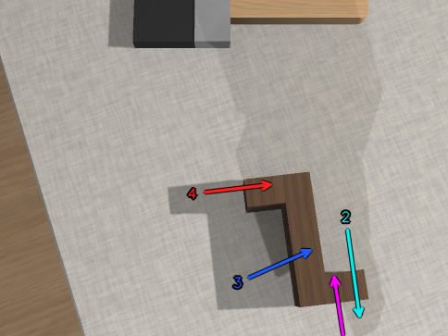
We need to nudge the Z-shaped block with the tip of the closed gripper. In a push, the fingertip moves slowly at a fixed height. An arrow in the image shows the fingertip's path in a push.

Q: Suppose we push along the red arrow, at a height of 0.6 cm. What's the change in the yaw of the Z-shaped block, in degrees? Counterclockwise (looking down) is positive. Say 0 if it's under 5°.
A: -18
